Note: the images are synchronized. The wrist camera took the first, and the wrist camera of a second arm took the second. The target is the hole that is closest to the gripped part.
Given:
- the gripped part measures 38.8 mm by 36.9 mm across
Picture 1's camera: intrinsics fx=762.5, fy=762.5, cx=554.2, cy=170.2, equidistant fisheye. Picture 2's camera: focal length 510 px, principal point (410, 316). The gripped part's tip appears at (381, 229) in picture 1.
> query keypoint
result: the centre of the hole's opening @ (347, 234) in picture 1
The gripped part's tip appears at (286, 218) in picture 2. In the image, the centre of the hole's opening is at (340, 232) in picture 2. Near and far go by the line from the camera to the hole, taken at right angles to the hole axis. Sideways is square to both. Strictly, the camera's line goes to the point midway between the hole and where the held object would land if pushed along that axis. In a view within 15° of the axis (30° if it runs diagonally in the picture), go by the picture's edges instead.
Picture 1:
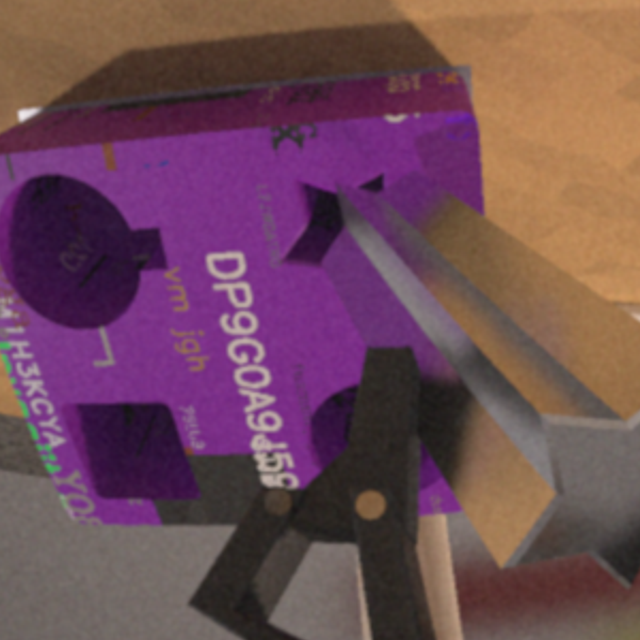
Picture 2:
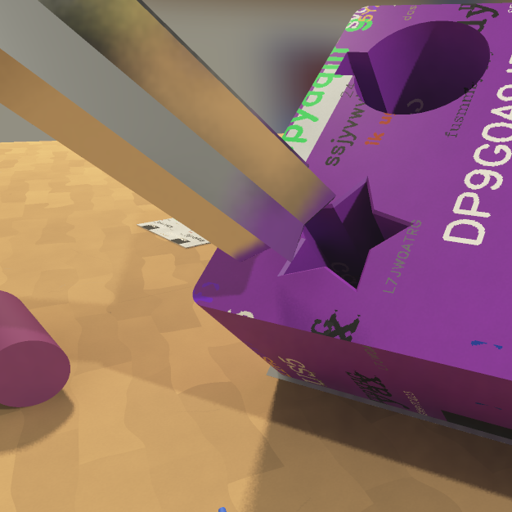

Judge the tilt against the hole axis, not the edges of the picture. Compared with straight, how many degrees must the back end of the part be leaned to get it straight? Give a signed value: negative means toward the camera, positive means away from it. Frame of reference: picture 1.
+10°

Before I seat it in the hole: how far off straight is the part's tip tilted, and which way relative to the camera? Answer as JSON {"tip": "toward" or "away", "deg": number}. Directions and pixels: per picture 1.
{"tip": "away", "deg": 10}

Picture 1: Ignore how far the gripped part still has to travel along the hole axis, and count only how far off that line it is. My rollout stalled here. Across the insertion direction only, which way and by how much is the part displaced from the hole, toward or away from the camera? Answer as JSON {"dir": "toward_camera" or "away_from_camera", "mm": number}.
{"dir": "toward_camera", "mm": 9}

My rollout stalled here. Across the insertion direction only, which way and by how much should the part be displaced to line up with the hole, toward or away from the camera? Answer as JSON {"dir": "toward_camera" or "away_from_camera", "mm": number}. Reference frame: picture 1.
{"dir": "away_from_camera", "mm": 9}

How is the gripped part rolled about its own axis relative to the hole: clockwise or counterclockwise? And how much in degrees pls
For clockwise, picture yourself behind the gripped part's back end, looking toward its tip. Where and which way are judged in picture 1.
0°

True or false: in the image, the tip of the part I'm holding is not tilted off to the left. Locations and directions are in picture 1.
False
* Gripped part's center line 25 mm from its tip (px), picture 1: (403, 254)
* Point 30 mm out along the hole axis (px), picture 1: (338, 276)
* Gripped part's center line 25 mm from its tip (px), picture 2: (224, 167)
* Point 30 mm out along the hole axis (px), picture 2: (303, 168)
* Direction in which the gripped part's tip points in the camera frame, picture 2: [0.50, 0.42, 0.75]
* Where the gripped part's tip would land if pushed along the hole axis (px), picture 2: (302, 241)
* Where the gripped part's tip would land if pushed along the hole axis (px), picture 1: (383, 213)
